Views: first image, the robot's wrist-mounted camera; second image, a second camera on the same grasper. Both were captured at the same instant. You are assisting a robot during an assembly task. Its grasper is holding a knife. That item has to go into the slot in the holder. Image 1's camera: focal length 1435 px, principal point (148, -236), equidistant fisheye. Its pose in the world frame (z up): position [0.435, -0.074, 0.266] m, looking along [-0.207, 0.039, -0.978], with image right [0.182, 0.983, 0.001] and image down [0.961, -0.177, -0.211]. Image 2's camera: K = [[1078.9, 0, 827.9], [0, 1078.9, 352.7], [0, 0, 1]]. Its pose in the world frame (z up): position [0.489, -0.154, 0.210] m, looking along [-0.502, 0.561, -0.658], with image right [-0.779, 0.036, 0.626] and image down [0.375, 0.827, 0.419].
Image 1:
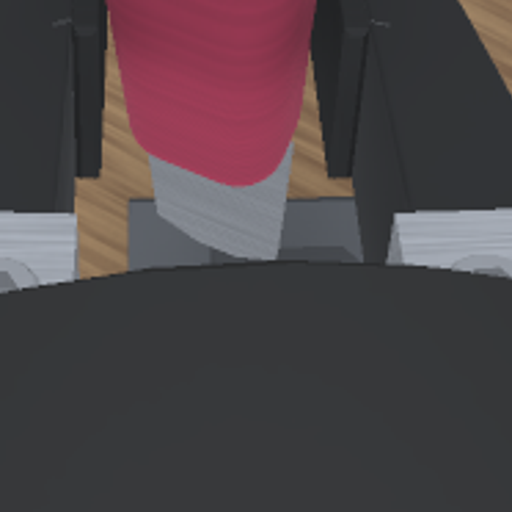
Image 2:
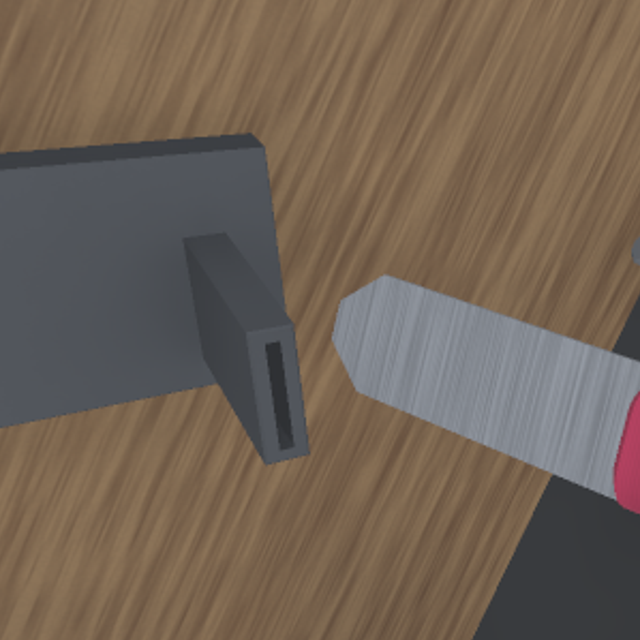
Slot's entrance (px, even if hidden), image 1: (301, 301)
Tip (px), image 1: (217, 247)
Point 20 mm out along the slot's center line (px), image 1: (316, 324)
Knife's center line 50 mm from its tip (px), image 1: (215, 143)
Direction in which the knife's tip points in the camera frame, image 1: [0.05, 0.54, 0.84]
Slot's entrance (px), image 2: (280, 397)
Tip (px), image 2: (337, 320)
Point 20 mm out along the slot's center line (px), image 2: (321, 459)
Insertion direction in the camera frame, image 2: [-0.63, -0.42, 0.66]
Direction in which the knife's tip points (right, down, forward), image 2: [-0.86, -0.27, 0.42]
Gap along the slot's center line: 3.0 mm
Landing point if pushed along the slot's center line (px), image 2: (331, 312)
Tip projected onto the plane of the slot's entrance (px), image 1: (216, 244)
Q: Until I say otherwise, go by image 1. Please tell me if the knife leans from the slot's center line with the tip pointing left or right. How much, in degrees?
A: Right, 3 deg
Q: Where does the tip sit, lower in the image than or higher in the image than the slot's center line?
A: Higher
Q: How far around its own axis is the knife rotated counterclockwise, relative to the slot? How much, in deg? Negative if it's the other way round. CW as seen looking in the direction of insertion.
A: -23
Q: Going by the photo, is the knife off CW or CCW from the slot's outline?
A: It's off 23° CW.
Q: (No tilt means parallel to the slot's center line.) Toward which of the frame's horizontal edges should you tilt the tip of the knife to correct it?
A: Toward the top edge
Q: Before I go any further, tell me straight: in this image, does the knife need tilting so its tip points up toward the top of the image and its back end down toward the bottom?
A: Yes
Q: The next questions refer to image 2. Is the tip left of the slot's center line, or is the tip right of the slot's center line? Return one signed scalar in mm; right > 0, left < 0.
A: 13.2
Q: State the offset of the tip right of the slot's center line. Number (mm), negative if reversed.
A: 13.2
